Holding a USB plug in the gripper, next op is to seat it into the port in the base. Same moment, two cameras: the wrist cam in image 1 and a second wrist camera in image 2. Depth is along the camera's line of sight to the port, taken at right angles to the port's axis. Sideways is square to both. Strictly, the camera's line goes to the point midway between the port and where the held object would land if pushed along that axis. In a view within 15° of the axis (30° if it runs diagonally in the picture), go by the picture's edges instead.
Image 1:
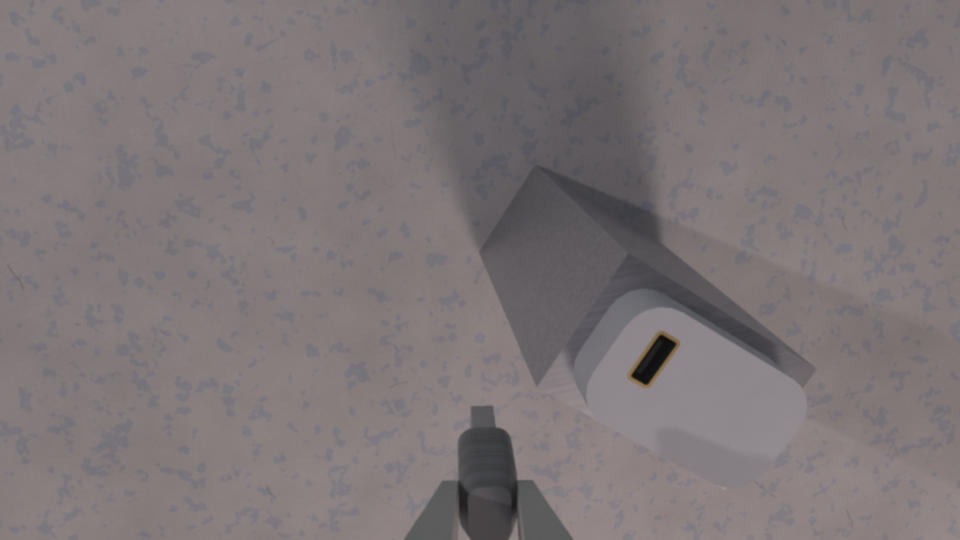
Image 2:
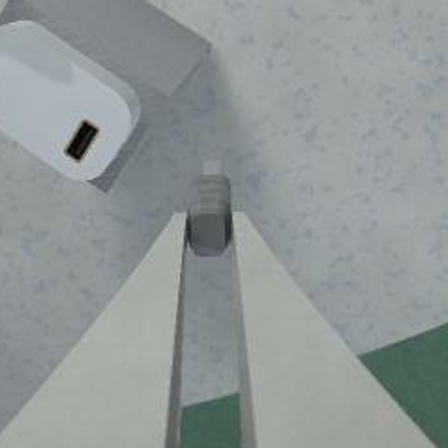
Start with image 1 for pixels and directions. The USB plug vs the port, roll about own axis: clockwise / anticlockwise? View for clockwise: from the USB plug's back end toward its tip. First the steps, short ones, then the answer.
Across its tip, its midline runs from (470, 433) to (493, 433)
Matched to the port, that would run from (472, 428) to (491, 438)
So it's rolled about 33° anticlockwise
Answer: anticlockwise

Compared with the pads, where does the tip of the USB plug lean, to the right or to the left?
left

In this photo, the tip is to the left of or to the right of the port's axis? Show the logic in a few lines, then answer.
Tip at (482, 433), port at (653, 359)
Gap along the axis ≈ 30.6 mm
Pushed straight in, it lands at (466, 369)
Its miss has a component of 170.7 px to the left
Scale that way ≈ 4.25 px/mm
Offset = 170.7 / 4.25 = 40.2 mm
Answer: left

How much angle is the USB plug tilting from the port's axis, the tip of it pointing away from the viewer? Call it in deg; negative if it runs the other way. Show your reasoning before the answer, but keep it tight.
Tip at (482, 433)
30 mm back along its center line: (489, 515)
If it were straight, that would be at (504, 522)
The difference has a component of 12.4 px toward the viewer
At about 5.3 px/mm, that's 12.4 / 5.3 = 2.3 mm
Its back end leans asin(2.3 / 30) = 4° that way, so its tip points away from the viewer
Answer: 4

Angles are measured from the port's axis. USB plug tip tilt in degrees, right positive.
3

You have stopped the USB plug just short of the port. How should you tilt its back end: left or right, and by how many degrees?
Right, 3°
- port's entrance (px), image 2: (81, 141)
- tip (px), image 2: (212, 181)
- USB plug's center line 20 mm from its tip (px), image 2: (209, 215)
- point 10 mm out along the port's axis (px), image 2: (71, 150)
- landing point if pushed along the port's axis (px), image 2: (224, 147)
